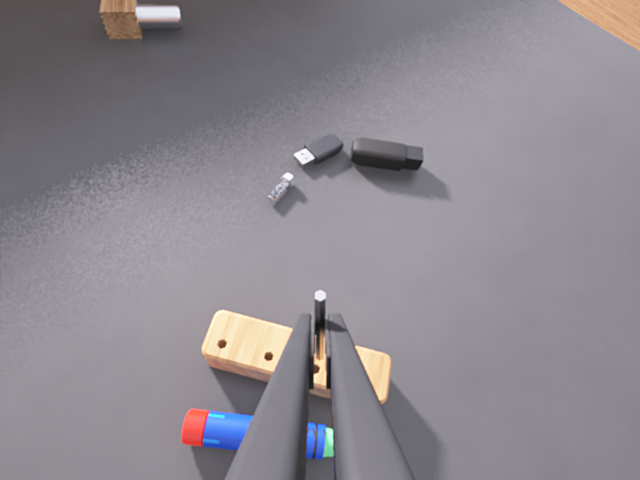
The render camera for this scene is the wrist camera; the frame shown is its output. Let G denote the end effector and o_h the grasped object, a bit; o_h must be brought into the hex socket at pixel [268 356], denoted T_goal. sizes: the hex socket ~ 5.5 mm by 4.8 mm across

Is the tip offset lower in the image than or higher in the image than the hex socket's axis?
lower
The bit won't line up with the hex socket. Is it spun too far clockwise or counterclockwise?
It's spun 13° too far counterclockwise.
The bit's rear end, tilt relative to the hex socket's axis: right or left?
left
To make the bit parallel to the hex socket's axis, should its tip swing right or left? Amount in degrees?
left, 7°
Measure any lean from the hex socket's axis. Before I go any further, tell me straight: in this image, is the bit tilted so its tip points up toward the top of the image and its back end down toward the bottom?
No
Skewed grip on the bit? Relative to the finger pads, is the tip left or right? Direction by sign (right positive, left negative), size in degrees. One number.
0
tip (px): [319, 356]
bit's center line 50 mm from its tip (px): [319, 315]
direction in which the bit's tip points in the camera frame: [0.00, 0.56, 0.83]
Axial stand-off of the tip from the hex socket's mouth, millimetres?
Hard to tell when looking along the axis: roughly 10 to 34 mm. A look from the side would help.
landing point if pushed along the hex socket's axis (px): [314, 366]
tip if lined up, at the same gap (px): [269, 345]
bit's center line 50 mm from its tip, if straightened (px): [336, 323]
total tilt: 8°
